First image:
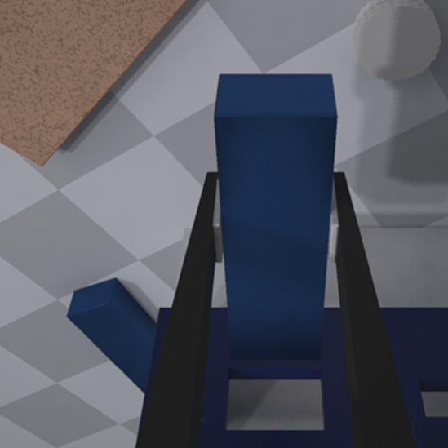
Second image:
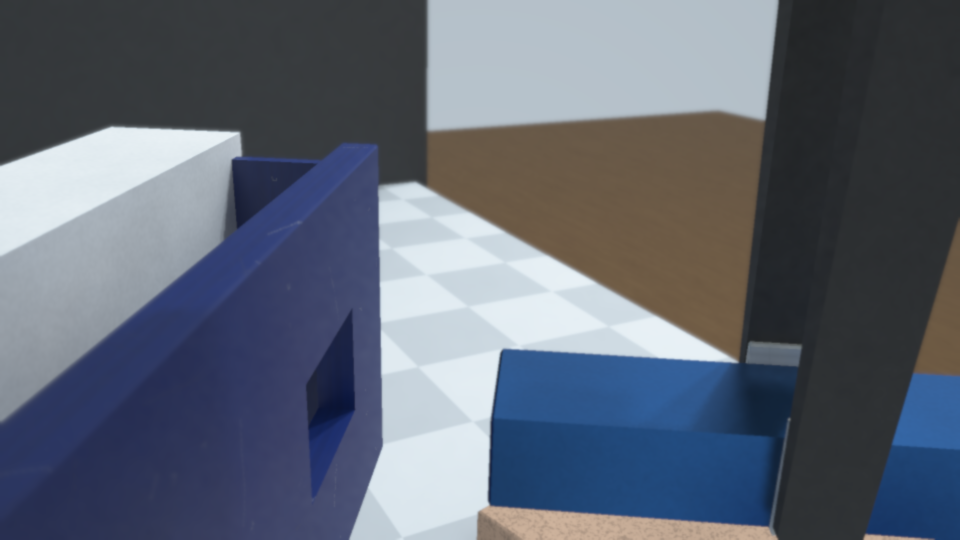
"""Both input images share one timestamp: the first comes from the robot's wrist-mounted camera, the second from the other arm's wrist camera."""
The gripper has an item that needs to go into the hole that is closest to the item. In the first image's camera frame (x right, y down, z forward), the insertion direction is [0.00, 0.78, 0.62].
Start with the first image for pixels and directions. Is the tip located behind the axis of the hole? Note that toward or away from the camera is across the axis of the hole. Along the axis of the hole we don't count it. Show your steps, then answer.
The first image: tip at [275, 337], hole at [275, 397]
The second image: tip at [494, 422], hole at [333, 399]
Let g be the gap along the axis, d the offset away from the first image's camera, and s the offset to the right in the first image
s ≈ 0.2 mm
In the first image it looks 17.1 mm out along the axis: 0.52 g + 0.86 d = 17.1
In the second image it looks 28.4 mm out along the axis: 0.97 g + 0.12 d - 0.2 s = 28.4
Solving: g = 29.0 mm, d = 2.3 mm
Answer: Yes
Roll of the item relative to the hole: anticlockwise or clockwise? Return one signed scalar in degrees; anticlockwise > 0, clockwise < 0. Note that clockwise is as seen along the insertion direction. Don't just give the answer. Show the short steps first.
Across its tip, its midline runs from [234, 337] to [316, 337]
Matched to the hole, that would run from [234, 337] to [316, 337]
So it's rolled about 0°
Answer: 0
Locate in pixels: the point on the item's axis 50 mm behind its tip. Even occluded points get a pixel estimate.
[275, 217]
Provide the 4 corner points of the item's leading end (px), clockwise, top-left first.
[235, 316], [315, 316], [318, 359], [233, 359]
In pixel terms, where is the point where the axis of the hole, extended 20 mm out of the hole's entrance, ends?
[275, 361]
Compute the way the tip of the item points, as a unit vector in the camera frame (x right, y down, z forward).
[0.00, 0.78, 0.62]
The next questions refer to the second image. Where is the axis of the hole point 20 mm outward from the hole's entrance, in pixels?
[444, 406]
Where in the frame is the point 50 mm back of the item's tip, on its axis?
[781, 441]
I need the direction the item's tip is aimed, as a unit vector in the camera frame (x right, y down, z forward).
[-1.00, -0.05, 0.07]
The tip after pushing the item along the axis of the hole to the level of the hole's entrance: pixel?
[333, 411]
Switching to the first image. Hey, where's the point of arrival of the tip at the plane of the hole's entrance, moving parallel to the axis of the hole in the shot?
[275, 390]
